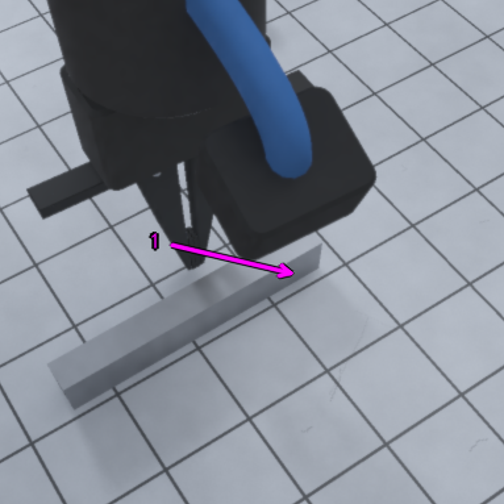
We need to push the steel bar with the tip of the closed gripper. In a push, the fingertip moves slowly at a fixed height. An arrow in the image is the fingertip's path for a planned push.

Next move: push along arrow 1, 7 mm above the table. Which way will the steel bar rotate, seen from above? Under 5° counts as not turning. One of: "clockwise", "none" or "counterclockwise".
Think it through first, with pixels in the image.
The push goes from (172, 245) to (290, 273).
In the image, it goes mostly right.
The center of mass is at (192, 312).
The push's line passes above the center of mass.
Pushing right, above the center of mass, turns it clockwise.
Answer: clockwise
